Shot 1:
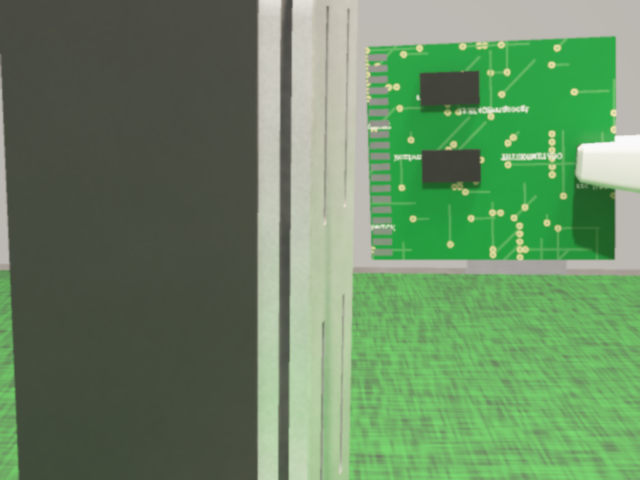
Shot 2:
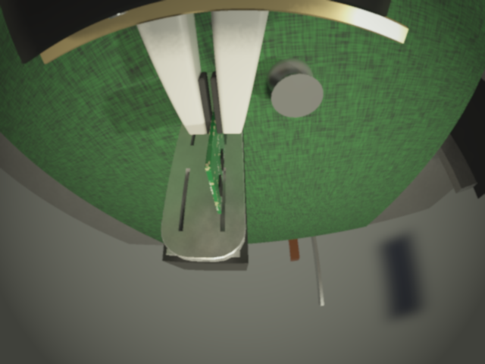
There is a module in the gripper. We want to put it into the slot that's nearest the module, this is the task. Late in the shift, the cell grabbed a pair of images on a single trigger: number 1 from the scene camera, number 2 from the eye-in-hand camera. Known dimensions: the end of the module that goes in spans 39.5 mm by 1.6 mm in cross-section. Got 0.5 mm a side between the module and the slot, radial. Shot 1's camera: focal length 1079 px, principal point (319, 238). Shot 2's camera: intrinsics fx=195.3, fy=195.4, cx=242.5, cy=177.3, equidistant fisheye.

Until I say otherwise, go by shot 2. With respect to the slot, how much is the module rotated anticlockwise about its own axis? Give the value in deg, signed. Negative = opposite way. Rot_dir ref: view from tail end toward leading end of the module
-2

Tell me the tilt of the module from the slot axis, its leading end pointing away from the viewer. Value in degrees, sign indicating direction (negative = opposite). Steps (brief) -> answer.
If it were straight, the module would be seen about 32° from end-on
It's seen about 29° from end-on
Its tail end leans 32 - 29 = 3° toward the viewer, so its leading end points away from the viewer
=> +3

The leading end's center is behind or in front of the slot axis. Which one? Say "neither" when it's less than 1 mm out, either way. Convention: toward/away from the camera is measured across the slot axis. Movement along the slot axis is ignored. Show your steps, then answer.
Shot 2: leading end at (221, 179), slot at (223, 197)
Shot 1: leading end at (369, 154), slot at (326, 117)
Let g be the gap along the axis, d the offset away from shot 2's camera, and s the offset to the right in shot 2
s ≈ 0.9 mm
In shot 2 it looks 9.6 mm out along the axis: 0.45 g + 0.89 d - 0.01 s = 9.6
In shot 1 it looks 8.1 mm out along the axis: 0.98 g + 0.05 d - 0.18 s = 8.1
Solving: g = 8.1 mm, d = 6.7 mm
=> behind

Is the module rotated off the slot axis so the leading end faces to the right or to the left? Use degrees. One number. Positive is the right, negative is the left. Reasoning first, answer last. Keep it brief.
Leading end at (221, 179)
30 mm back along its center line: (216, 144)
If it were straight, that would be at (215, 141)
The difference has a component of 0.4 px to the right
At about 2.4 px/mm, that's 0.4 / 2.4 = 0.2 mm
Its tail end leans asin(0.2 / 30) = 0° that way
=> 0
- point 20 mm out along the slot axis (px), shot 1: (434, 120)
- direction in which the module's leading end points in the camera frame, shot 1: [-0.98, 0.00, 0.21]
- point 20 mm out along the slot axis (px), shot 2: (219, 178)
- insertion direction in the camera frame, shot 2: [-0.01, 0.53, 0.85]
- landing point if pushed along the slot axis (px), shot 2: (222, 186)
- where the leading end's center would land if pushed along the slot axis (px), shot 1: (326, 153)
